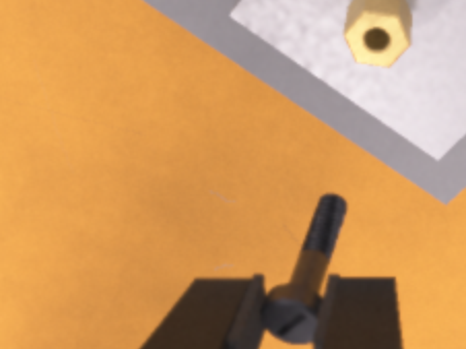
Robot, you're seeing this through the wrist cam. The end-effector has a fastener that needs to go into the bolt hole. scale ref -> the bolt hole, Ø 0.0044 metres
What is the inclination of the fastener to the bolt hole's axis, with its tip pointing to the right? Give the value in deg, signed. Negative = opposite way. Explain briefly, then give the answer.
Tip at x=333, y=203
20 mm back along its center line: x=292, y=322
If it were straight, that would be at x=316, y=316
The difference has a component of 23.2 px to the left
At about 9.02 px/mm, that's 23.2 / 9.02 = 2.6 mm
Its back end leans asin(2.6 / 20) = 7° that way, so its tip points to the right
Answer: 7

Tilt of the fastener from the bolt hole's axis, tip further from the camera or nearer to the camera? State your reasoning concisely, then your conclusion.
If it were straight, the fastener would be seen about 39° from end-on
It's seen about 44° from end-on
Its back end leans 44 - 39 = 5° further from the camera, so its tip points nearer to the camera
Answer: nearer

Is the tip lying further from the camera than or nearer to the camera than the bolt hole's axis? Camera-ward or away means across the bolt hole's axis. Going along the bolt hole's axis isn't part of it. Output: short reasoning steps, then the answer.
Tip at x=333, y=203, bolt hole at x=376, y=40
Gap along the axis ≈ 42.1 mm
Pushed straight in, it lands at x=357, y=49
Its miss has a component of 11.3 px further from the camera
Scale that way ≈ 5.23 px/mm
Offset = 11.3 / 5.23 = 2.2 mm
Answer: further
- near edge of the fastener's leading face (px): x=334, y=192
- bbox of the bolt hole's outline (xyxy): [363, 29, 389, 51]
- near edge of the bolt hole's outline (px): x=378, y=29
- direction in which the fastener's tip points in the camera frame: [0.19, -0.60, 0.78]
